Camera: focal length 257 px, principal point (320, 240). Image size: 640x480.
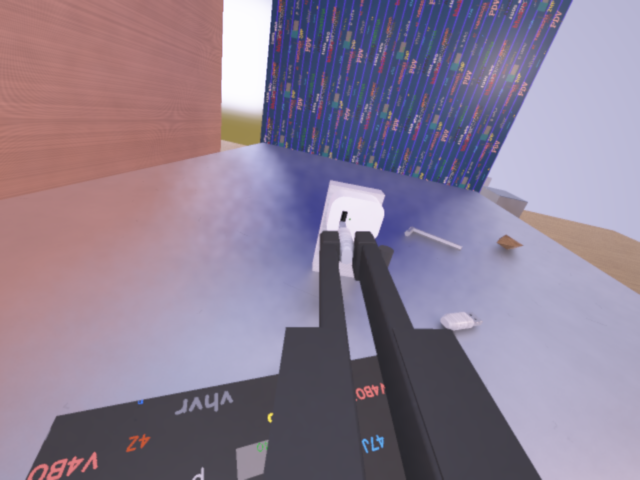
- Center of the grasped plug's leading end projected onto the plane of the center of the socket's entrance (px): (338, 213)
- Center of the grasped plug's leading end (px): (341, 229)
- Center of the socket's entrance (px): (343, 218)
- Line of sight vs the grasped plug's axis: 25 deg
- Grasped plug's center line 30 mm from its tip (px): (345, 250)

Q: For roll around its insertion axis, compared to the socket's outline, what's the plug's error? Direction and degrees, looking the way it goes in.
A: Counterclockwise 10°

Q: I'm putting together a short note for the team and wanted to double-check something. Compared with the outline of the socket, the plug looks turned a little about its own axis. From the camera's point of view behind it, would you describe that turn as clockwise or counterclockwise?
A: Counterclockwise

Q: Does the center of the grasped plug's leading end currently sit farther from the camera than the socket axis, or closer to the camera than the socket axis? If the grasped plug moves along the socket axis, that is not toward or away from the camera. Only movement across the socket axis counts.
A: Closer
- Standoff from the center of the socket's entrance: 31.6 mm
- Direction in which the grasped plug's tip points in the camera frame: [0.00, -0.45, 0.89]
